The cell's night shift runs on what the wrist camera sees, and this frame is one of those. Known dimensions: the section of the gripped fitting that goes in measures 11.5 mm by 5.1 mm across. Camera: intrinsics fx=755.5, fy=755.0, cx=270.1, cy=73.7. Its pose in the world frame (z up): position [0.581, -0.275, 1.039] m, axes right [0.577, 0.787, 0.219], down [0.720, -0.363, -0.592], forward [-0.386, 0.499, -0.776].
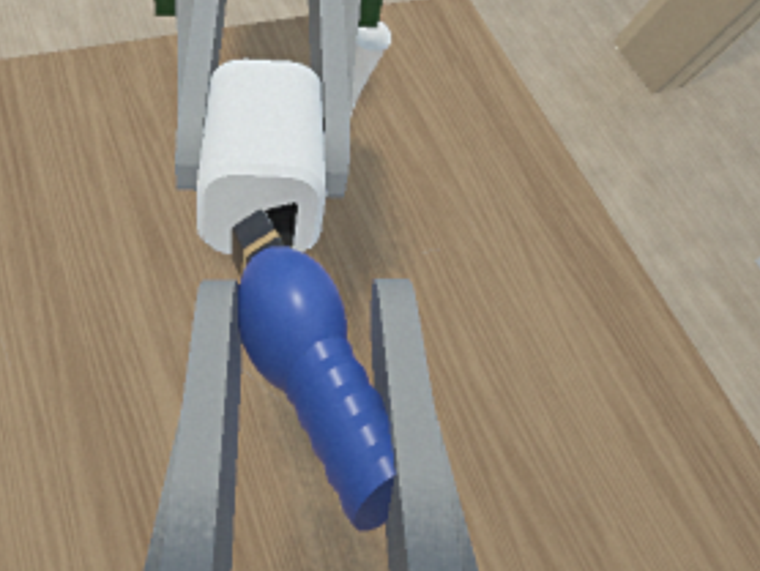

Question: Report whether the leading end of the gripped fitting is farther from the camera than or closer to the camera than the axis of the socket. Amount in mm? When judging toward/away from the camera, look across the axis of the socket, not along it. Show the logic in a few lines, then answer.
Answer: Leading end at (245, 237), socket at (279, 225)
Gap along the axis ≈ 9.1 mm
Pushed straight in, it lands at (248, 191)
Its miss has a component of 33.3 px closer to the camera
Scale that way ≈ 4.0 px/mm
Offset = 33.3 / 4.0 = 8.3 mm
Final answer: Closer, 8.3 mm
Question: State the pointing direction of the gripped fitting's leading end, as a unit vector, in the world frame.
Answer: [-0.93, 0.23, -0.29]
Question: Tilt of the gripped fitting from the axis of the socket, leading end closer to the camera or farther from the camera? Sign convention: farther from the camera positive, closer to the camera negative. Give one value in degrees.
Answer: +1
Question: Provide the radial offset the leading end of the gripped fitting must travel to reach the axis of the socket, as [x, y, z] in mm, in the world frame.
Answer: [5.5, 4.2, -6.9]
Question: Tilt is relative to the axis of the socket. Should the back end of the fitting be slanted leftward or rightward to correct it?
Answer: It should be slanted leftward.
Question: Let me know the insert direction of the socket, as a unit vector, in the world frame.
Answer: [-0.75, 0.63, -0.21]
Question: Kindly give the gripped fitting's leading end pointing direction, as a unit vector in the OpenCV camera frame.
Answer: [-0.42, -0.58, 0.70]
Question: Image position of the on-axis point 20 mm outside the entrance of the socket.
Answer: (277, 335)
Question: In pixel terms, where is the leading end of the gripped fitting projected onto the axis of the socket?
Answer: (278, 271)
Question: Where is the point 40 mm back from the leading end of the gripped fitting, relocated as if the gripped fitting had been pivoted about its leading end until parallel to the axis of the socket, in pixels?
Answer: (229, 534)
